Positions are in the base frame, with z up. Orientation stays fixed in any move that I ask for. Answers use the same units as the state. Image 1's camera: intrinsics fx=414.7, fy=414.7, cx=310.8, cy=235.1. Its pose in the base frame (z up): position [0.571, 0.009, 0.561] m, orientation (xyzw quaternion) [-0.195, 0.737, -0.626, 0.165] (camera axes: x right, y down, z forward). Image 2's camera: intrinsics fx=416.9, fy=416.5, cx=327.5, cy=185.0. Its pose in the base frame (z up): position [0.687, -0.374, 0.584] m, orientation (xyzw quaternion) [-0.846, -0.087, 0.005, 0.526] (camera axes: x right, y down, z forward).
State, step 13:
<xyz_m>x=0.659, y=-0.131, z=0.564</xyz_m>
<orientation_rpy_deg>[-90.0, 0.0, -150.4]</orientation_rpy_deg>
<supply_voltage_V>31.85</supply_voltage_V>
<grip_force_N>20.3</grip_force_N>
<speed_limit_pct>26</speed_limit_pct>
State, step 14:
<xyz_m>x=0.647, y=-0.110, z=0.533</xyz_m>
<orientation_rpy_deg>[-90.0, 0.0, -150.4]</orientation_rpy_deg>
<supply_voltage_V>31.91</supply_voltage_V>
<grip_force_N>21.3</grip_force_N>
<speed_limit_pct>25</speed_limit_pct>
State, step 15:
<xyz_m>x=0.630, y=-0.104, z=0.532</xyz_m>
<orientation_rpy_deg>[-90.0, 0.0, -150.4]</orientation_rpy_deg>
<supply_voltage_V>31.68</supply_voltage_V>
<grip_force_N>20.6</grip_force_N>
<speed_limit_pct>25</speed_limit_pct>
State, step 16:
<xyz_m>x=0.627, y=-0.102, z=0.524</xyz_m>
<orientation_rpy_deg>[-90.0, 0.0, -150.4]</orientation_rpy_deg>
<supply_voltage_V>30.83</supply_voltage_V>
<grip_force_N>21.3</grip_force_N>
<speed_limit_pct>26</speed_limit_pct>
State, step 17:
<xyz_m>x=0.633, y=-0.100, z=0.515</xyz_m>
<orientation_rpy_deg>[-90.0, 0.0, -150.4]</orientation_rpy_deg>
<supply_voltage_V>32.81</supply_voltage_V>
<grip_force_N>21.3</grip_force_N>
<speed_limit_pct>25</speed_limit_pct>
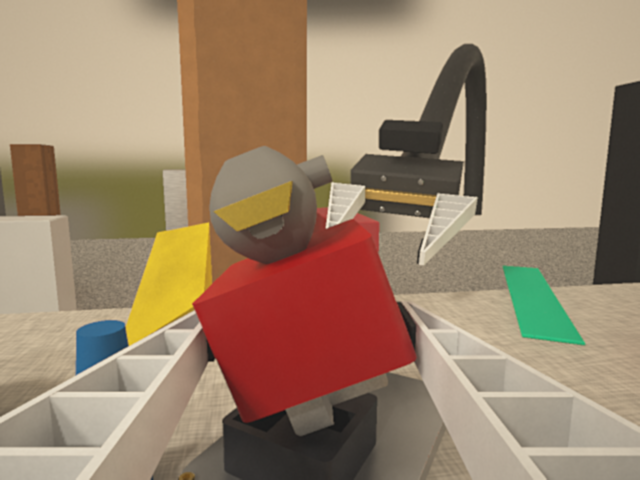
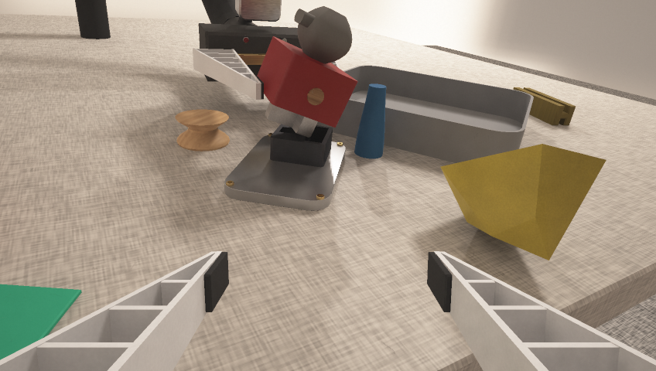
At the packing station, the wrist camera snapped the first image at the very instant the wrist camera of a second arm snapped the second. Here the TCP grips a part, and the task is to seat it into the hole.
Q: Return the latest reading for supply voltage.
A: 32.81 V
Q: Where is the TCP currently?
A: x=0.633, y=-0.100, z=0.515
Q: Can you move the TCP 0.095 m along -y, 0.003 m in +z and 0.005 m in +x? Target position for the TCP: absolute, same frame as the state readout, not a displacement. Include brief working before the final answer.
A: Now at x=0.633, y=-0.100, z=0.515
Move by x=0.005, y=-0.095, z=0.003
x: 0.633 + 0.005 = 0.638
y: -0.100 - 0.095 = -0.195
z: 0.515 + 0.003 = 0.518
Answer: x=0.638, y=-0.195, z=0.518
